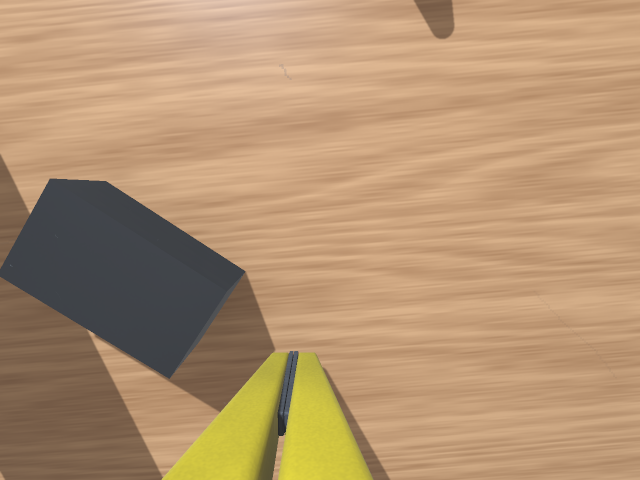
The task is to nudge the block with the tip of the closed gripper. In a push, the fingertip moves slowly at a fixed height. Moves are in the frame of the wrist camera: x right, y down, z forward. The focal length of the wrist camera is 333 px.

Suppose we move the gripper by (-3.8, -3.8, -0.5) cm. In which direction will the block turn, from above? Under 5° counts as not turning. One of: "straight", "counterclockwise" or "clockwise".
counterclockwise

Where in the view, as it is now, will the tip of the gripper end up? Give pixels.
(183, 256)
